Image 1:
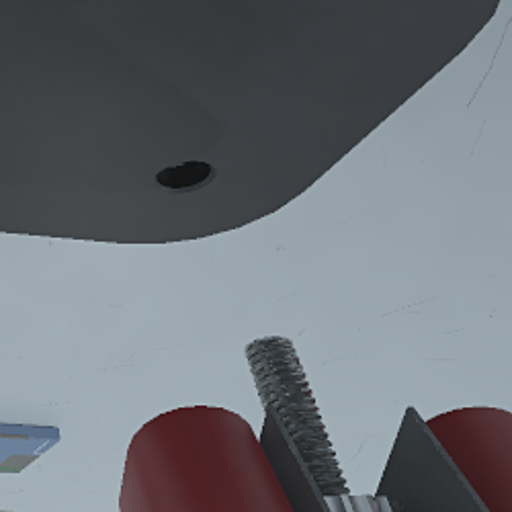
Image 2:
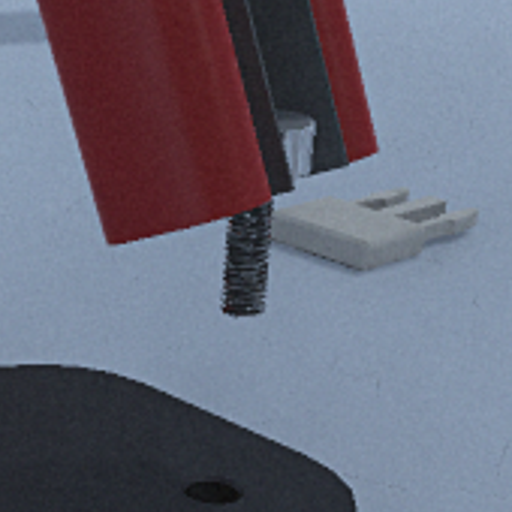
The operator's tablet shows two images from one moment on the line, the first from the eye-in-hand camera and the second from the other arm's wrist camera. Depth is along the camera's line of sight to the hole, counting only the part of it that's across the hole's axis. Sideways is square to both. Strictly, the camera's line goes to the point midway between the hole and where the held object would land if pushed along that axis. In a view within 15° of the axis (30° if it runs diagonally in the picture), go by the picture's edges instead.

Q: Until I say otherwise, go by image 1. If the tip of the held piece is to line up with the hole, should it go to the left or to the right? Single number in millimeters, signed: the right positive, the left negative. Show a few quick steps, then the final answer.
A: Tip at [267, 345], hole at [184, 177]
Gap along the axis ≈ 24.5 mm
Pushed straight in, it lands at [211, 176]
Its miss has a component of 25.8 px to the right
Scale that way ≈ 7.4 px/mm
Offset = 25.8 / 7.4 = 3.5 mm
=> -3.5
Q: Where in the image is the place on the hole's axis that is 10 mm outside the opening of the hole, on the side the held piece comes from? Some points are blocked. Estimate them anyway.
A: [204, 240]
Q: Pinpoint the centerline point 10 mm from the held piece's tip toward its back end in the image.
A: [298, 430]
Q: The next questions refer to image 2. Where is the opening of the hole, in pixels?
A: [212, 489]
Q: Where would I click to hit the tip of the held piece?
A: [243, 311]
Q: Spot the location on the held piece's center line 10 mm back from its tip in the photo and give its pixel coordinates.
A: [248, 236]
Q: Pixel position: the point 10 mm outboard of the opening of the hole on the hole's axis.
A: [220, 422]
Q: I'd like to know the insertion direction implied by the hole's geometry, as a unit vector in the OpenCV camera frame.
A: [-0.05, 0.86, 0.51]
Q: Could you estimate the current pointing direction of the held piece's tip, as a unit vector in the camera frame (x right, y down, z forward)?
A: [-0.02, 0.87, 0.49]
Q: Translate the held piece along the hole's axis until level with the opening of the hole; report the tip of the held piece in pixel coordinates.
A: [224, 480]
